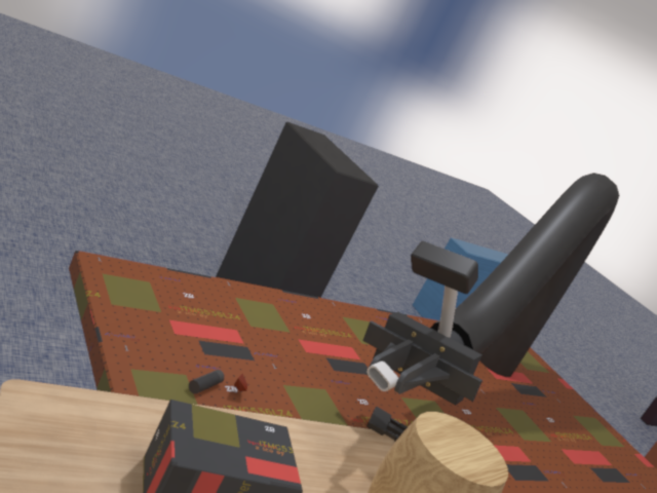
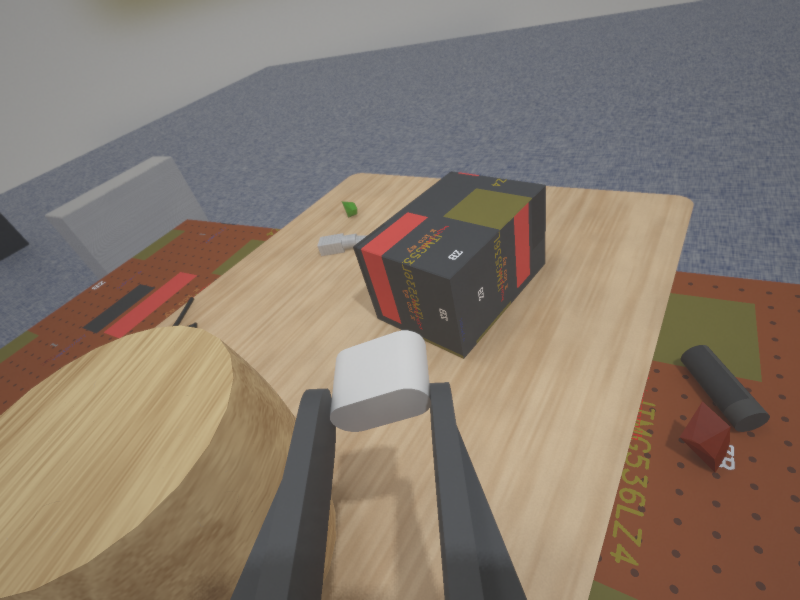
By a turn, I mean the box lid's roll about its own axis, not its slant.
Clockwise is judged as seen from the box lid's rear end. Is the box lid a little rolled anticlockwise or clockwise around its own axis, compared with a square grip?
anticlockwise
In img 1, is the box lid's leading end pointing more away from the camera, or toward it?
toward
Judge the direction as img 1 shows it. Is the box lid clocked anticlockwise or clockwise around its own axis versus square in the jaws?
clockwise
